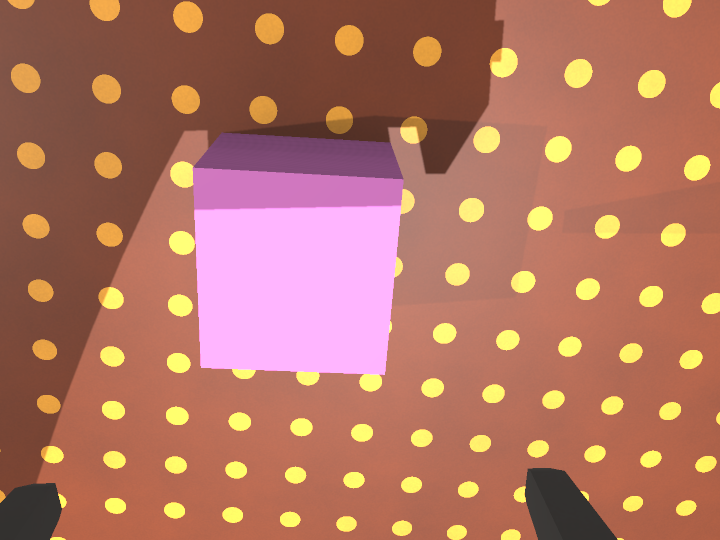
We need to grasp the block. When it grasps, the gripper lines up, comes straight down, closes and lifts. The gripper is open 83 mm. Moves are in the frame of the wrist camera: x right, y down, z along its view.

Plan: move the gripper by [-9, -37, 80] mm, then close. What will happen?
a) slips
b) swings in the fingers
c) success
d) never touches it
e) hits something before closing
c
